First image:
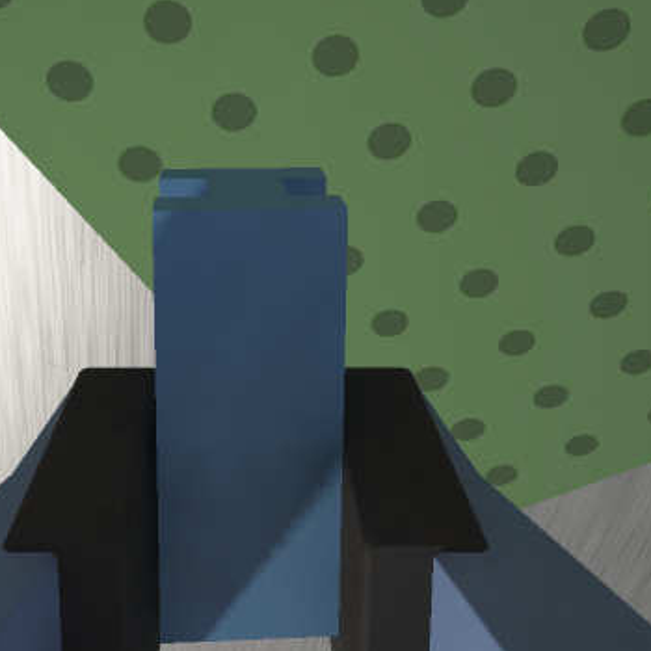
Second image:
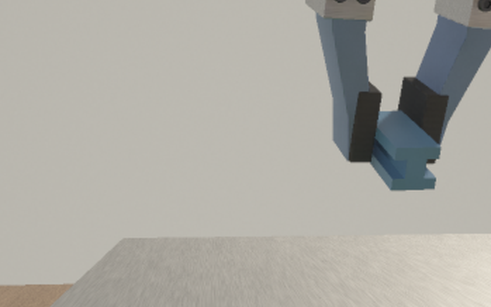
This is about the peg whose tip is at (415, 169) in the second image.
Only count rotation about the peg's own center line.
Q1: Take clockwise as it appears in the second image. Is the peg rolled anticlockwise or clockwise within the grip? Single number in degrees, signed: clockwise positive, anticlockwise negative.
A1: -3

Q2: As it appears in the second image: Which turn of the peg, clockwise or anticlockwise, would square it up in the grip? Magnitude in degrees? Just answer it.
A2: 3 deg clockwise
